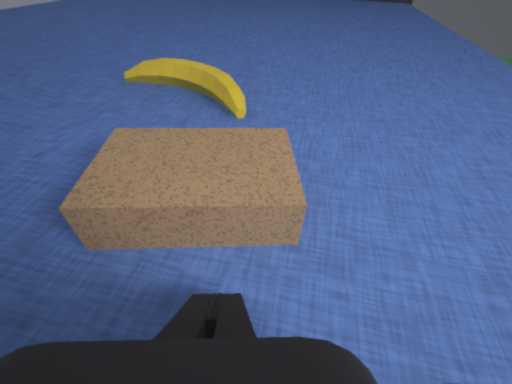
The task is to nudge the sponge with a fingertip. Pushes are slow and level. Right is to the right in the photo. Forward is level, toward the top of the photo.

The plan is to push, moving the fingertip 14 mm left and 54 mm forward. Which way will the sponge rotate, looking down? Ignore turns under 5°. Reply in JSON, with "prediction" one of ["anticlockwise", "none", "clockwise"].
{"prediction": "none"}
